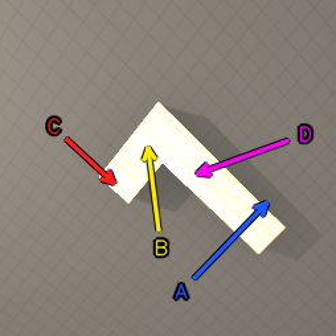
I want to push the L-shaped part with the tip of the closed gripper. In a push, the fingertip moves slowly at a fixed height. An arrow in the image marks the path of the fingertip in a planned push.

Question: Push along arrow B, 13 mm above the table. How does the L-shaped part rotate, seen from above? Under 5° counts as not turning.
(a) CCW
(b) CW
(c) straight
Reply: b
